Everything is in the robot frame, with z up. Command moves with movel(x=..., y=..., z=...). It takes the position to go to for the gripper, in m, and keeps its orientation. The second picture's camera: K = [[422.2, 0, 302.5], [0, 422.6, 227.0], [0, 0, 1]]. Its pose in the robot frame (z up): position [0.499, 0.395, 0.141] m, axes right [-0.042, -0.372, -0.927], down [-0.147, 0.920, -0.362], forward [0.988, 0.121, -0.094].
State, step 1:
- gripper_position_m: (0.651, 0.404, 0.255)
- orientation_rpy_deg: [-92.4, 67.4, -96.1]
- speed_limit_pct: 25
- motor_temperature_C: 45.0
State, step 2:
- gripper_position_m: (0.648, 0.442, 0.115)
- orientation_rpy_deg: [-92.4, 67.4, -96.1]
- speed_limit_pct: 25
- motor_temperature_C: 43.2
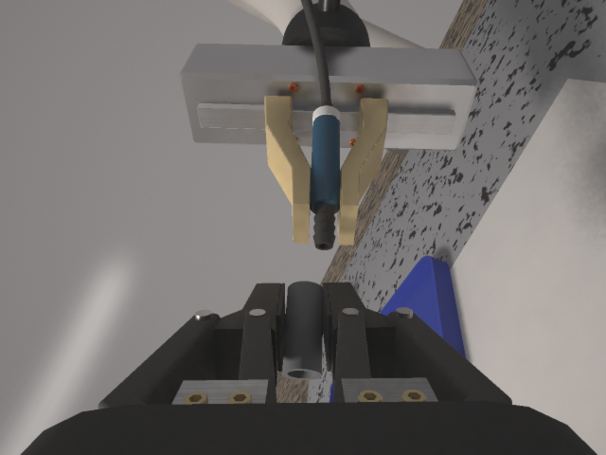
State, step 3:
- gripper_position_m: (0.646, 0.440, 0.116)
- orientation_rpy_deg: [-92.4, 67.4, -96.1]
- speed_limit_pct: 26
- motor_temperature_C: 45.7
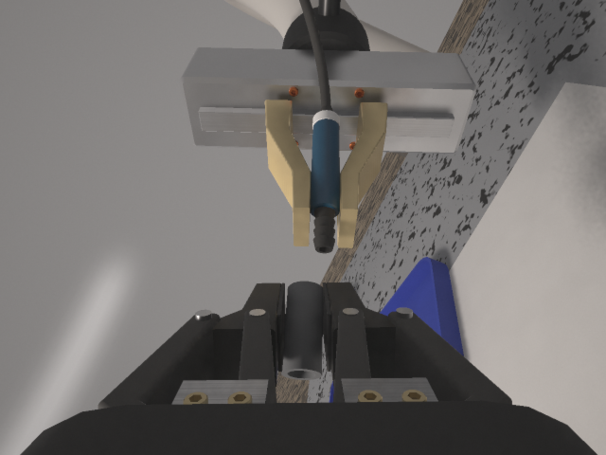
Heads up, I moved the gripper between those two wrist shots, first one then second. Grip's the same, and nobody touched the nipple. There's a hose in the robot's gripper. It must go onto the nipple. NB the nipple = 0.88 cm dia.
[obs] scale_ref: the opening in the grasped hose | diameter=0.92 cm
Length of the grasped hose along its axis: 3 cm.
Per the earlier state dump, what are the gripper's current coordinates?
(0.646, 0.440, 0.116)
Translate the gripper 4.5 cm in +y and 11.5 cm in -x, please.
movel(x=0.531, y=0.485, z=0.116)
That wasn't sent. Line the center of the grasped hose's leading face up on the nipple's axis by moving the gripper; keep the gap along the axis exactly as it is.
movel(x=0.647, y=0.439, z=0.109)
